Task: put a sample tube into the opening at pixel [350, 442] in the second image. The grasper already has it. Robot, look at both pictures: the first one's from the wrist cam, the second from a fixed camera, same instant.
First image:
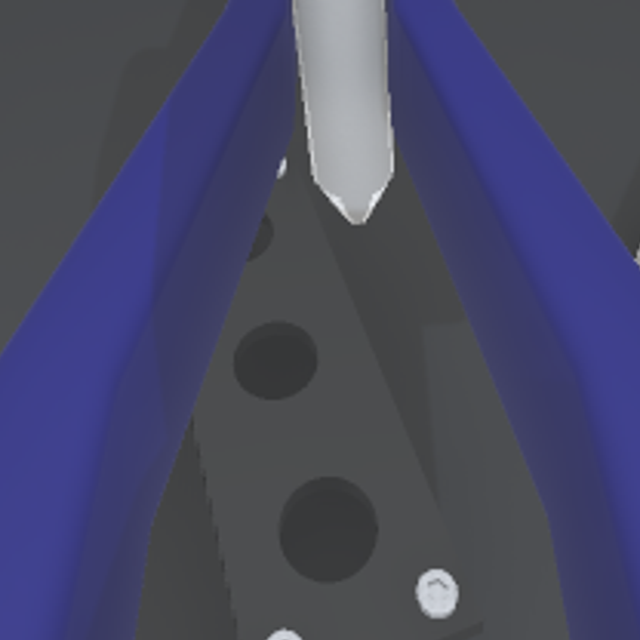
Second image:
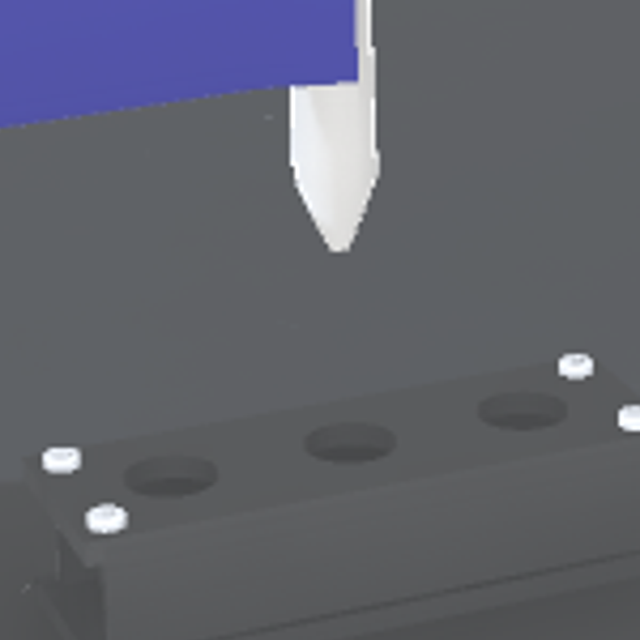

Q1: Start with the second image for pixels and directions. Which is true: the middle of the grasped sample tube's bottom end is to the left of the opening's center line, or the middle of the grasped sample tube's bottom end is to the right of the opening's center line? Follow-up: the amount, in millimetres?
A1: 0.6 mm left
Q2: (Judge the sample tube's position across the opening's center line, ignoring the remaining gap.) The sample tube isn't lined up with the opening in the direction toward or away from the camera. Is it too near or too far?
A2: Too near
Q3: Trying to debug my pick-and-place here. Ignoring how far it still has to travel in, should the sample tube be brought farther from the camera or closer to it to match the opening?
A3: Farther
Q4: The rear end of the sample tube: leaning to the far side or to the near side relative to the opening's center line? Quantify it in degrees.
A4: 3 degrees to the far side
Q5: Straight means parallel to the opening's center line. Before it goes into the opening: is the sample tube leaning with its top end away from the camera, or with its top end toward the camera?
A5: away
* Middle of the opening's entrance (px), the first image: (275, 359)
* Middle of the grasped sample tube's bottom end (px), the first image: (357, 216)
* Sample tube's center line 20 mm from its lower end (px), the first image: (349, 130)
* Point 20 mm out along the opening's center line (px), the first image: (270, 293)
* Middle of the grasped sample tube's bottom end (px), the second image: (339, 247)
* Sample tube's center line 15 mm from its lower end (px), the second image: (334, 155)
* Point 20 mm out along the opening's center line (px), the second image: (346, 333)
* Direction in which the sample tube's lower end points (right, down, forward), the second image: [0.00, 0.87, 0.49]
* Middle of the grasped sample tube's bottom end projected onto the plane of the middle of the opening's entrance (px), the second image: (349, 482)
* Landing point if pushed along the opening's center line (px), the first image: (358, 362)
